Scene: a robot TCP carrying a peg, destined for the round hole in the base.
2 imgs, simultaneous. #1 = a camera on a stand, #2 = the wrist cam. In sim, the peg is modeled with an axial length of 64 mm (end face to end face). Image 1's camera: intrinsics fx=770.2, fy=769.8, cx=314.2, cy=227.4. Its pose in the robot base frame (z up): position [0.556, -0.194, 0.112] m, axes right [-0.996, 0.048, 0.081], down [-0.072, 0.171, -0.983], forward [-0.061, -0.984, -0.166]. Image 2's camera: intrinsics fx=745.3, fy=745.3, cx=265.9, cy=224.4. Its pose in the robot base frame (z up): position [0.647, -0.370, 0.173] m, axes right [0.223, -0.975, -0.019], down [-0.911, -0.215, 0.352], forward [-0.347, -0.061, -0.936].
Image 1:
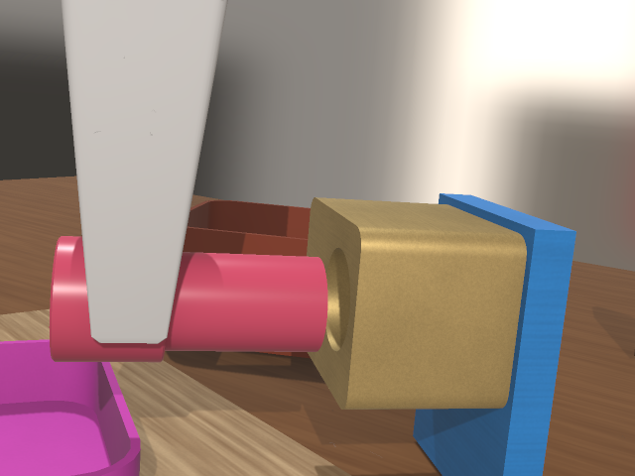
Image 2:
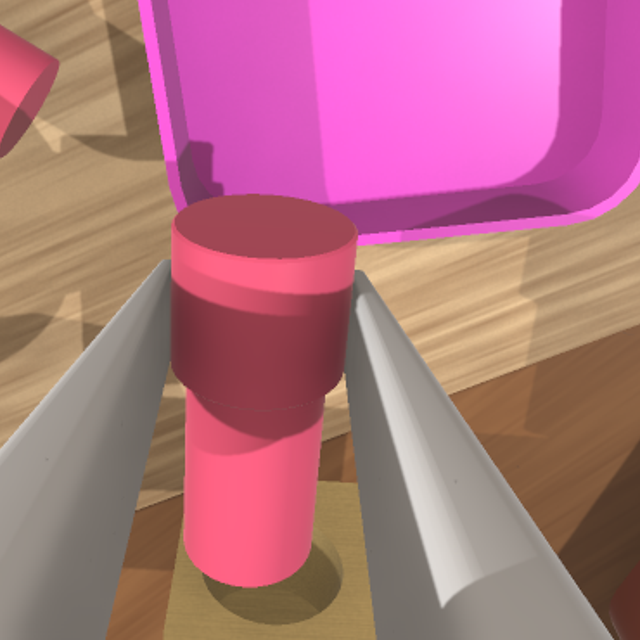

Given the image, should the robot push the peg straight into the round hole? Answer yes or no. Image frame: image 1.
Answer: No. Shift the peg 1 mm toward the top of the picture and 5 mm away from the viewer. Then guide it straight in.
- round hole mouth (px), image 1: (336, 299)
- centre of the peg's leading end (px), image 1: (316, 304)
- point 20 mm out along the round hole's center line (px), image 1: (262, 297)
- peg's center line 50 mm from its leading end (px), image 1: (117, 299)
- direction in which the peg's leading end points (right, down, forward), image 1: [0.97, 0.05, 0.23]
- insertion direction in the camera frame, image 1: [0.97, 0.04, 0.22]
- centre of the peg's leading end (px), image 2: (247, 535)
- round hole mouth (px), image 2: (272, 564)
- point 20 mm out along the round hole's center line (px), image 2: (279, 481)
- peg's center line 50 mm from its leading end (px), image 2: (260, 302)
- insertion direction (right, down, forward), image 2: [-0.06, 0.93, 0.35]
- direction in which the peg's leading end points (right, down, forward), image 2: [-0.05, 0.93, 0.36]
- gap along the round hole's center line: 7 mm
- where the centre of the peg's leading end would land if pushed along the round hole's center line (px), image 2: (245, 562)
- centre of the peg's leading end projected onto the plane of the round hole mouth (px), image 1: (341, 304)
